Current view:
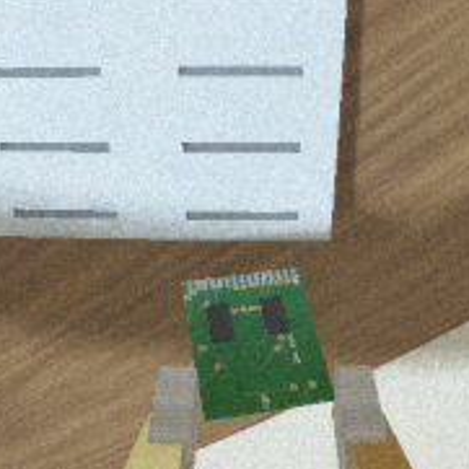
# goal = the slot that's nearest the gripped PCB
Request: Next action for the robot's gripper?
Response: Swing the gripped PCB's back end 11 deg left and 6 deg towards the camera, pivoting on its leading end. Then slide it straight in.
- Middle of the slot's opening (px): (242, 216)
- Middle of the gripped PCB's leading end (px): (239, 276)
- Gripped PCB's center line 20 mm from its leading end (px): (253, 334)
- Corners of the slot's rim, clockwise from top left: (186, 211), (298, 211), (297, 220), (186, 220)
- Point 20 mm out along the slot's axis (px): (241, 260)
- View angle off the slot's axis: 38 deg
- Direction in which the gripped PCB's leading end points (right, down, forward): [-0.18, -0.61, 0.77]
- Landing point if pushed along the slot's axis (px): (241, 215)
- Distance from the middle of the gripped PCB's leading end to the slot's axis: 0.4 mm
